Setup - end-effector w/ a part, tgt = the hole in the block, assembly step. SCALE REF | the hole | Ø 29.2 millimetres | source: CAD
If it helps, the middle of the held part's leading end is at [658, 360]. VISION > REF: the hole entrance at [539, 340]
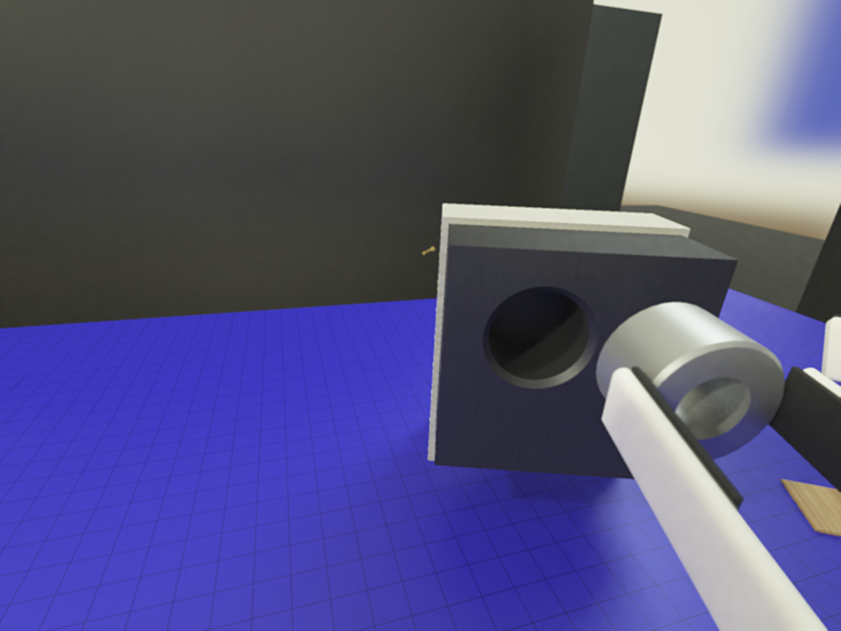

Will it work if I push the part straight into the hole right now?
No. Tilt the part's back end 7.6° left and 2.2° up in the image, pivoting on its leading end. Move the part 16.5 mm left and 12.0 mm down in the image. Then slide it straight in.

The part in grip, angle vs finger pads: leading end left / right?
left

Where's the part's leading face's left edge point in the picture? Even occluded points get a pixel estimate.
[597, 363]

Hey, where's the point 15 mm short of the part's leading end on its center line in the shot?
[706, 404]

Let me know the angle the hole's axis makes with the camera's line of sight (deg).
28.1°

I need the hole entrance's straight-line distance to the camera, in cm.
13.3 cm

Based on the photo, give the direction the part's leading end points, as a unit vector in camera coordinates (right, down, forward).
[-0.07, -0.43, 0.90]

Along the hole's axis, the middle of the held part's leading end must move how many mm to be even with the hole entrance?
34.1 mm

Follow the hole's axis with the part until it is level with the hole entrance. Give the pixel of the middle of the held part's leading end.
[604, 302]
